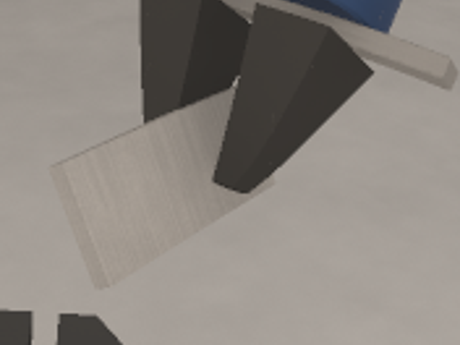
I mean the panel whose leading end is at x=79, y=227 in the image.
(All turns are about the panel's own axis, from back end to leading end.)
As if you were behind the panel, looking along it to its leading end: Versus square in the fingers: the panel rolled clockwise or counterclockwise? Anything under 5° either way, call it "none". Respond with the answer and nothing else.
Clockwise
